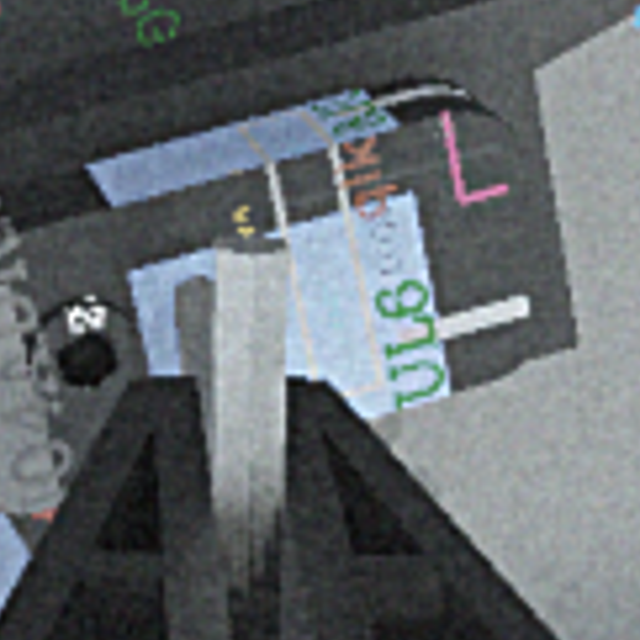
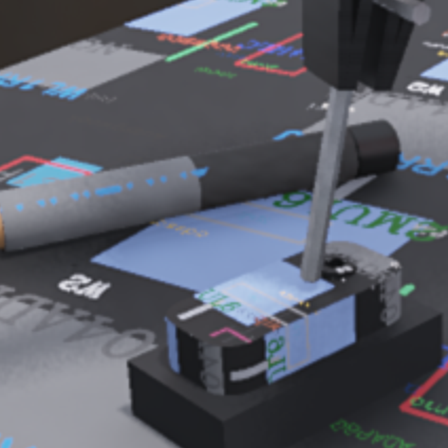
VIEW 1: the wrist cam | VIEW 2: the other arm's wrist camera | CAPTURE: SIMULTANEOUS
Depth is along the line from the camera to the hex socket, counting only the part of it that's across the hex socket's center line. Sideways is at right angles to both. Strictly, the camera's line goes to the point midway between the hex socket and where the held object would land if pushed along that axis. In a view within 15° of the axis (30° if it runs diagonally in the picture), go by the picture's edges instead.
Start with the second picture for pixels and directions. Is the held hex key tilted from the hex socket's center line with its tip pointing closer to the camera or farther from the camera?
Closer
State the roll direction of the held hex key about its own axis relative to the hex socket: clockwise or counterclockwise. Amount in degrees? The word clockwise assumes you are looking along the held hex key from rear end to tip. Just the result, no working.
Clockwise, 13 degrees
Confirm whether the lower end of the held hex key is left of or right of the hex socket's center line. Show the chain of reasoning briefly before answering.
Tip at [309, 279], hex socket at [335, 262]
Gap along the axis ≈ 0.5 mm
Pushed straight in, it lands at [309, 281]
Its miss has a component of 26.0 px left
Scale that way ≈ 5.35 px/mm
Offset = 26.0 / 5.35 = 4.9 mm
=> Left
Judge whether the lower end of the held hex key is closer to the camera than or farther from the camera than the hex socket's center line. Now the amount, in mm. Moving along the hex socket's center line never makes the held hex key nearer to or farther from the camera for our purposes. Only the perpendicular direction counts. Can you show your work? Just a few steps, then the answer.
The second picture: tip at [309, 279], hex socket at [335, 262]
The first picture: tip at [198, 298], hex socket at [87, 360]
Let g be the gap along the axis, d the offset away from the second picture's camera, and s the offset to the right in the second picture
s ≈ -4.9 mm
In the second picture it looks -2.8 mm out along the axis: 0.9 g + 0.44 d = -2.8
In the first picture it looks 8.8 mm across the axis (right is positive): -0.8 d - 0.61 s = 8.8
Solving: g = 0.4 mm, d = -7.3 mm
=> Closer, 7.3 mm
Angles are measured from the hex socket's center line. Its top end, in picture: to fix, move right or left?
left
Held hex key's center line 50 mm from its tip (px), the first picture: [237, 582]
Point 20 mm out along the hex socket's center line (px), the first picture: [146, 476]
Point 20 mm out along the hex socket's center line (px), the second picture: [331, 165]
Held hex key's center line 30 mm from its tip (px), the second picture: [335, 126]
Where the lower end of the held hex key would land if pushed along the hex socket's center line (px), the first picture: [197, 296]
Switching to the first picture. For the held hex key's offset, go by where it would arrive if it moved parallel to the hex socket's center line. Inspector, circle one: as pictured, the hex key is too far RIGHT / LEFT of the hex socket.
Right
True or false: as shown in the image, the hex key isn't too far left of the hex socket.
True
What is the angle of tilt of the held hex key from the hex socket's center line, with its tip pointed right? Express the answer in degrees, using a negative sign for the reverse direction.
8
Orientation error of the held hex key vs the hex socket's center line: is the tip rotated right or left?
Right
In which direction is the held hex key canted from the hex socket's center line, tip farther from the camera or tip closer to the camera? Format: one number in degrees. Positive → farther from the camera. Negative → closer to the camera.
8
